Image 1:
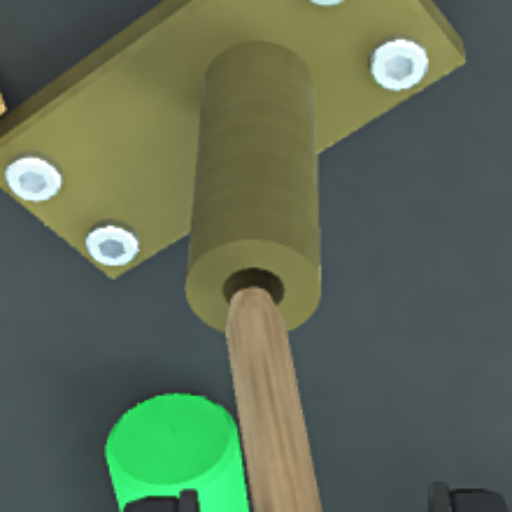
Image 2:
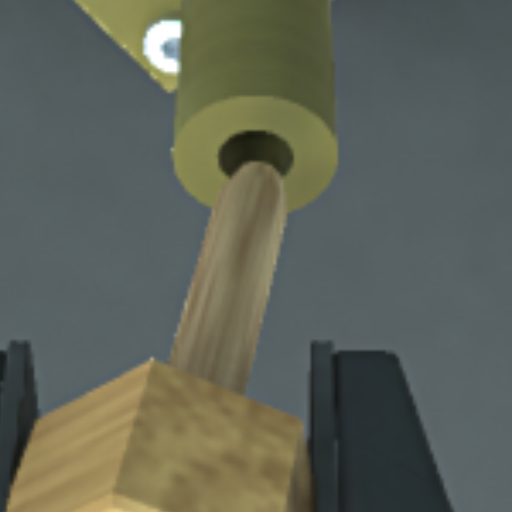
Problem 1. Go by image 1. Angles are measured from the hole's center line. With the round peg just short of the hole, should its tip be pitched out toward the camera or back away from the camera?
Back away from the camera

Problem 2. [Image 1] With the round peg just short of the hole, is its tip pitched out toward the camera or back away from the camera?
Out toward the camera

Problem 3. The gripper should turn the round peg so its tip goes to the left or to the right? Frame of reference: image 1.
So the tip goes to the right.
